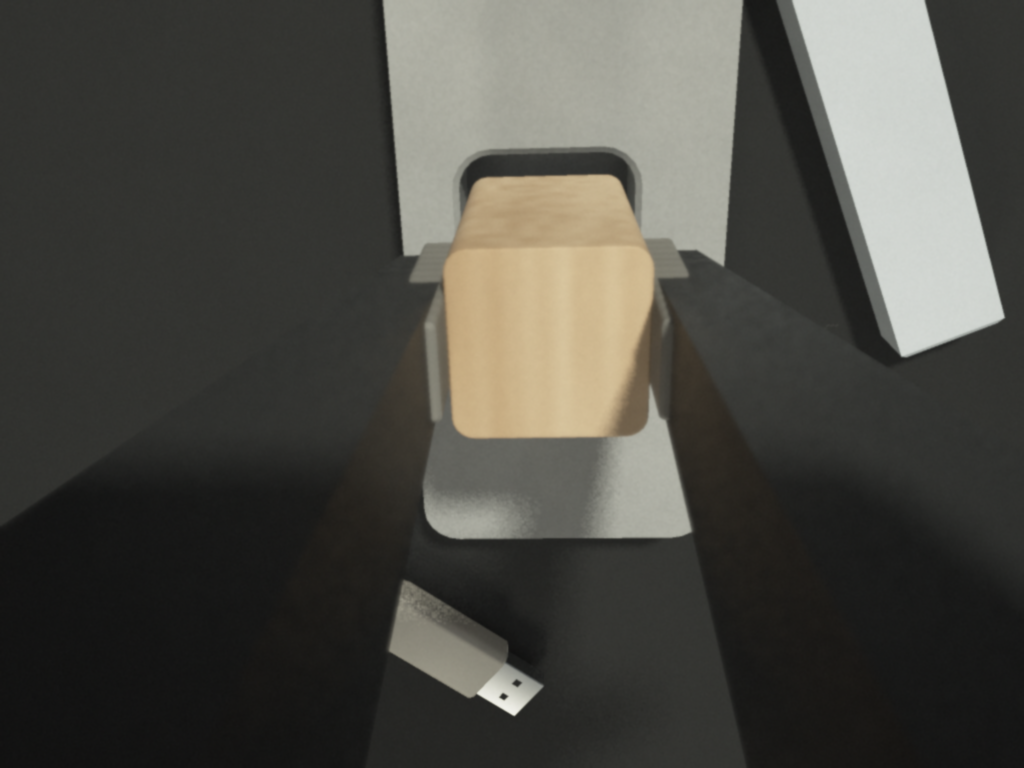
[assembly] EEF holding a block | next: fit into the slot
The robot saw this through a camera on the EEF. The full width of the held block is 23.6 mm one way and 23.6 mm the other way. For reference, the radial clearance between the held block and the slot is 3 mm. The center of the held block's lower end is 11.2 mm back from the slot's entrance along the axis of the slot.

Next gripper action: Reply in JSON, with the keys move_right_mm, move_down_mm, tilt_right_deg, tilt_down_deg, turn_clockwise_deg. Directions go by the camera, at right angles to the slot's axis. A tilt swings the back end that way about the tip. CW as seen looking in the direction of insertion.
{"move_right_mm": 0.1, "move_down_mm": 1.7, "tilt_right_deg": 0, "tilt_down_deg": 0, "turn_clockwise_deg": 0}
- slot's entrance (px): x=547, y=242
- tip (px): x=547, y=250
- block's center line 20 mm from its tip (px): x=547, y=289
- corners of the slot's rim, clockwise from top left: x=456, y=156, x=637, y=152, x=632, y=322, x=465, y=325
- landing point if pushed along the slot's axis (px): x=547, y=233
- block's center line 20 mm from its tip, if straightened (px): x=547, y=289
